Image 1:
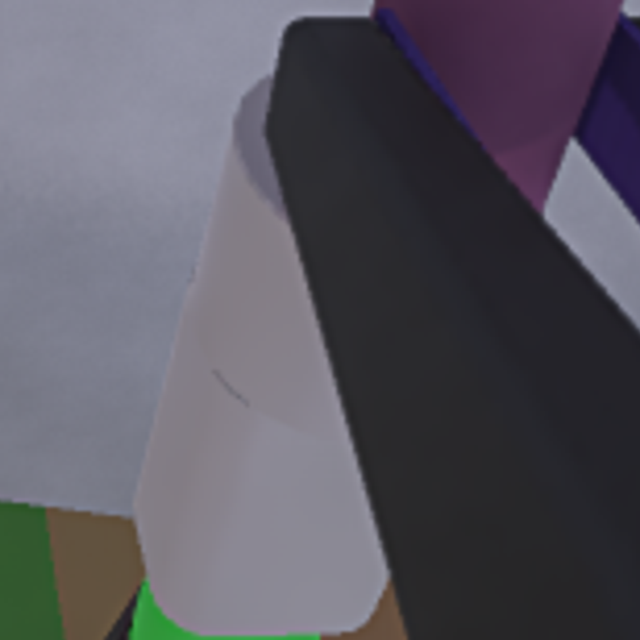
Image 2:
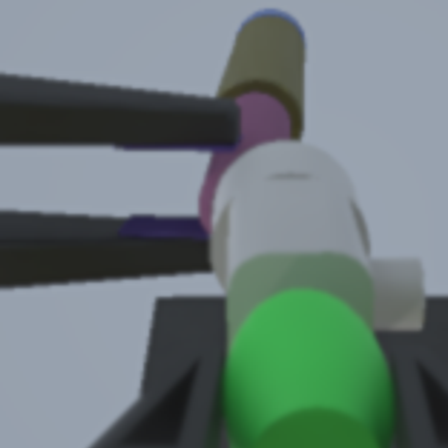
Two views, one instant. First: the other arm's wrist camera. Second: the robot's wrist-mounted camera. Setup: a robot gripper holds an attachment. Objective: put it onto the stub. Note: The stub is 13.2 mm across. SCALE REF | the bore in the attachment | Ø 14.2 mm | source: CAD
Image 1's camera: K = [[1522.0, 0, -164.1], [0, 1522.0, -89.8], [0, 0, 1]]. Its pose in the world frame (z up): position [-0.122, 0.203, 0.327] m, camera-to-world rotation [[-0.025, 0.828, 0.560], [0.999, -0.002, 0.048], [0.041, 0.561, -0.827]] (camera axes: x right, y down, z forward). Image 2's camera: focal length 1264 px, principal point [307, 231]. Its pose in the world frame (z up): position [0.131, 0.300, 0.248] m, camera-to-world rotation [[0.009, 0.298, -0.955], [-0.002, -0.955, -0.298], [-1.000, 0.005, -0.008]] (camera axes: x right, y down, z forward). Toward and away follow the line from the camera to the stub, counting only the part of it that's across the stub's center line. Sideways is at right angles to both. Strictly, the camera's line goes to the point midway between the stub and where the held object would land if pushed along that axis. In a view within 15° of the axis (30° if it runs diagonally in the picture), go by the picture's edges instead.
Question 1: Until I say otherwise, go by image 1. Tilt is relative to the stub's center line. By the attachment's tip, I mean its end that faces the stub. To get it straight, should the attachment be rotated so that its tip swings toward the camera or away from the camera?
Away from the camera

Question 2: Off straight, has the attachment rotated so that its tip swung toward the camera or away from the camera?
Toward the camera

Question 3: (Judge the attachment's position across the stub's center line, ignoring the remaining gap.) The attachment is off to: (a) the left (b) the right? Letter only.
a

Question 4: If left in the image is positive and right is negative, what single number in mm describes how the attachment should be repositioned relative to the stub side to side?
-3.4 mm

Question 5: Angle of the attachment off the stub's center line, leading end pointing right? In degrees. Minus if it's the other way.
1

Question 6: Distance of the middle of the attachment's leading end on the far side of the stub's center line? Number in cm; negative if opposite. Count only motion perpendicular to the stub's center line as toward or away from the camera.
0.58
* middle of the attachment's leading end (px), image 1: [386, 154]
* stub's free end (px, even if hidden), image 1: [422, 216]
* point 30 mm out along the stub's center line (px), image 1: [331, 494]
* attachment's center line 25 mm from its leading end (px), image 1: [311, 375]
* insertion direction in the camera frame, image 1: [0.02, -0.83, -0.55]
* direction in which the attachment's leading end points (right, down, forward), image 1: [0.03, -0.80, -0.59]
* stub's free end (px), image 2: [240, 209]
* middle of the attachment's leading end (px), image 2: [286, 210]
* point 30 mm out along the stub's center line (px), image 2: [228, 276]
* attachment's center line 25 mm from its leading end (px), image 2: [292, 265]
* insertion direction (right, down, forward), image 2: [0.00, -0.30, 0.95]
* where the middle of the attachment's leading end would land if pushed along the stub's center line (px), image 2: [286, 209]
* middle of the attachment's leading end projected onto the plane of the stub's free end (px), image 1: [388, 147]

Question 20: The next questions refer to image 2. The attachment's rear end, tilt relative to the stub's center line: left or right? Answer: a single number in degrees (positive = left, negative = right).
-3

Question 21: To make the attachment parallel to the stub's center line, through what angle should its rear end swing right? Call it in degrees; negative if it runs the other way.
-3
